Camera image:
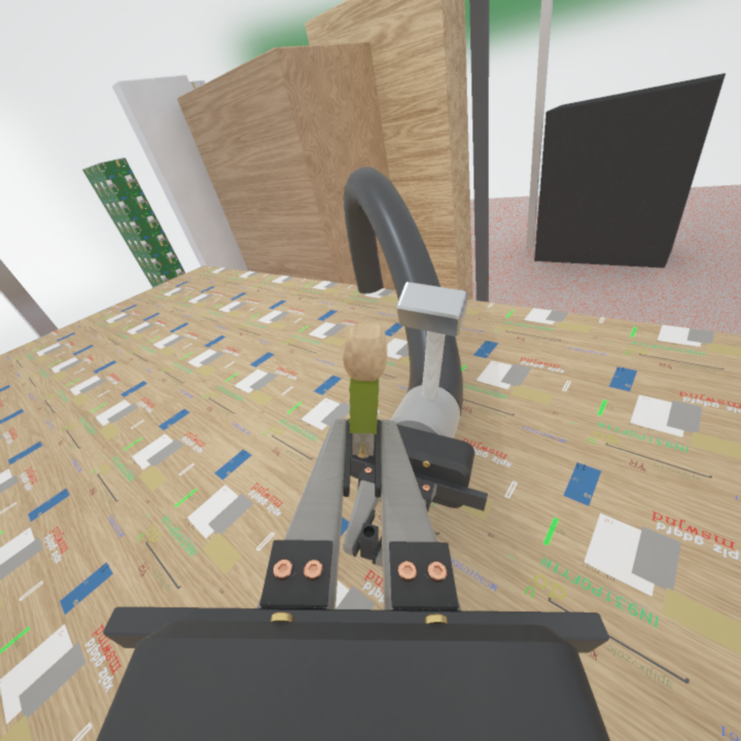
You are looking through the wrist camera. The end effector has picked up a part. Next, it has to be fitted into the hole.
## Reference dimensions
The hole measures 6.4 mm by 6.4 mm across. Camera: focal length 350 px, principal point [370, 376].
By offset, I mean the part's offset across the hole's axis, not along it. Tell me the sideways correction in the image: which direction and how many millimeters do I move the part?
Right, 1.2 mm
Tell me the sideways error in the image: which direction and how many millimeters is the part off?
Left, 1.2 mm
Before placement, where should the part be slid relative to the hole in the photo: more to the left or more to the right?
It should be slid more to the right.
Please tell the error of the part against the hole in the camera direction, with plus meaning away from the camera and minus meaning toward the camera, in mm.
+1.1 mm
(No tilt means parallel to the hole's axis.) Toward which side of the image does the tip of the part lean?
Left
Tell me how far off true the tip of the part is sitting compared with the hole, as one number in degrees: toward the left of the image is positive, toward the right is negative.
2.4°
